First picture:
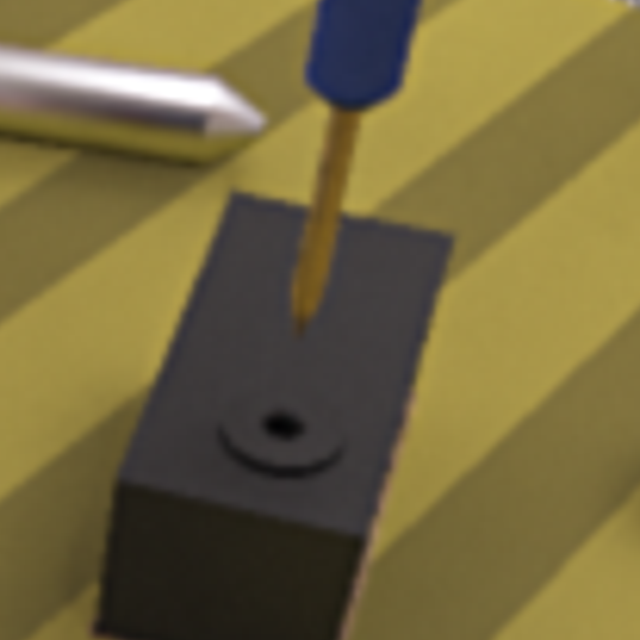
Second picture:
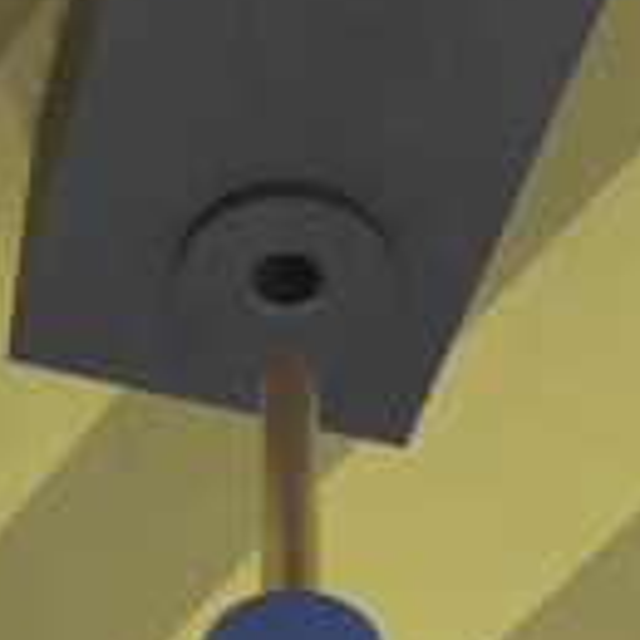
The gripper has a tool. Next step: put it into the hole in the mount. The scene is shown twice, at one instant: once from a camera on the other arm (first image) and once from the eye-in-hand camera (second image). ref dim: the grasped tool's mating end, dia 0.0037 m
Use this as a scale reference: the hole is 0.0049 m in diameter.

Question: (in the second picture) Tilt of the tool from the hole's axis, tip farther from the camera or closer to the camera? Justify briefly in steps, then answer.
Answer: Tip at [287, 340]
20 mm back along its center line: [290, 526]
If it were straight, that would be at [283, 553]
The difference has a component of 25.9 px closer to the camera
At about 11.15 px/mm, that's 25.9 / 11.15 = 2.3 mm
Its rear end leans asin(2.3 / 20) = 7° that way, so its tip points farther from the camera
Answer: Farther
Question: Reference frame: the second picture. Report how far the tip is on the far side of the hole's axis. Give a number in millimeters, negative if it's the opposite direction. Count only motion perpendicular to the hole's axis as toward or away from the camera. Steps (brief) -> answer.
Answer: The second picture: tip at [287, 340], hole at [287, 285]
The first picture: tip at [297, 336], hole at [284, 423]
Let g be the gap along the axis, d the offset away from the second picture's camera, and s the offset to the right in the second picture
s ≈ 0.1 mm
In the second picture it looks 3.7 mm out along the axis: 0.65 g + 0.76 d = 3.7
In the first picture it looks 10.5 mm out along the axis: 0.77 g - 0.62 d + 0.12 s = 10.5
Solving: g = 10.4 mm, d = -4.0 mm
Answer: -4.0
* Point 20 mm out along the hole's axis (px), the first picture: [313, 291]
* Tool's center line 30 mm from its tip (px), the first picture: [348, 101]
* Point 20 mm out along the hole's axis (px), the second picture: [282, 482]
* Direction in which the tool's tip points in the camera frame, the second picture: [-0.02, -0.68, 0.74]
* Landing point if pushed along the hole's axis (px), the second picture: [289, 241]
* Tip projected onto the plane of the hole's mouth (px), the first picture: [283, 402]
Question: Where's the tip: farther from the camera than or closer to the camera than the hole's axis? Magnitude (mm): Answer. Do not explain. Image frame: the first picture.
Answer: Farther, 3.9 mm
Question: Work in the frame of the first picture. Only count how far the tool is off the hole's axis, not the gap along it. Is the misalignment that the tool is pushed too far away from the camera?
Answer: Yes
